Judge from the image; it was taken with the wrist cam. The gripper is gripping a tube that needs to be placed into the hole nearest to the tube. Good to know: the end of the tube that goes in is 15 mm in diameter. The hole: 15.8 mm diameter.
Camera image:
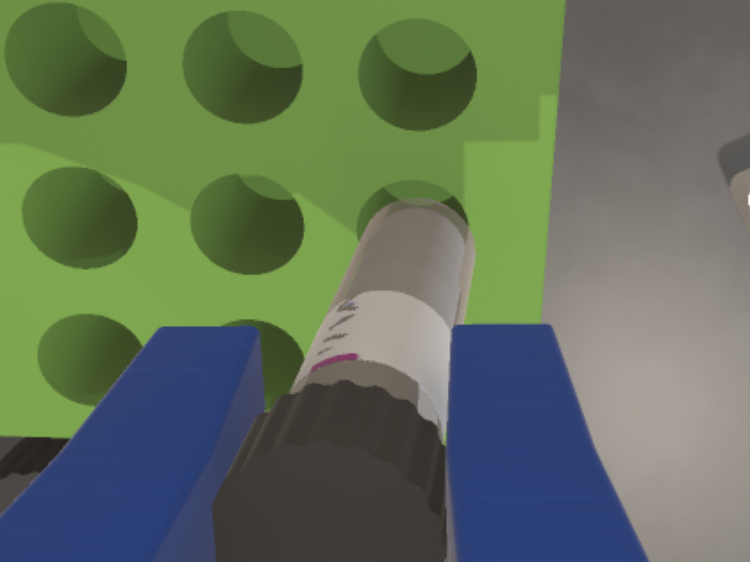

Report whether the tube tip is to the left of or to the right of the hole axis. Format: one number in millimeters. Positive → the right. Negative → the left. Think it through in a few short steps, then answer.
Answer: Tip at (419, 247), hole at (413, 231)
Gap along the axis ≈ 7.3 mm
Pushed straight in, it lands at (422, 222)
Its miss has a component of 8.2 px to the right
Scale that way ≈ 7.18 px/mm
Offset = 8.2 / 7.18 = 1.1 mm
=> 1.1
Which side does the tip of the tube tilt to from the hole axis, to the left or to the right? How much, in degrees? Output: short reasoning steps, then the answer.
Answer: Tip at (419, 247)
50 mm back along its center line: (338, 507)
If it were straight, that would be at (385, 543)
The difference has a component of 51.6 px to the left
At about 12.19 px/mm, that's 51.6 / 12.19 = 4.2 mm
Its tail end leans asin(4.2 / 50) = 5° that way, so its tip points to the right
=> 5° right
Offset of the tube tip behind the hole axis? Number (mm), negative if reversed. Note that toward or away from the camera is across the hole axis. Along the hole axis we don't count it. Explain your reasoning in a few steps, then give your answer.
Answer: Tip at (419, 247), hole at (413, 231)
Gap along the axis ≈ 7.3 mm
Pushed straight in, it lands at (422, 222)
Its miss has a component of 10.0 px toward the viewer
Scale that way ≈ 6.44 px/mm
Offset = 10.0 / 6.44 = 1.6 mm
=> -1.6
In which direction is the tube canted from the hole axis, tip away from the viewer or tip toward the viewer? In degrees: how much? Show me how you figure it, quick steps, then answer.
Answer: If it were straight, the tube would be seen about 29° from end-on
It's seen about 26° from end-on
Its tail end leans 29 - 26 = 3° toward the viewer, so its tip points away from the viewer
=> 3° away
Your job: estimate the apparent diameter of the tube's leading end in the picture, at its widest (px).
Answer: 102
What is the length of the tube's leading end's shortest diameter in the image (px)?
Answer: 93
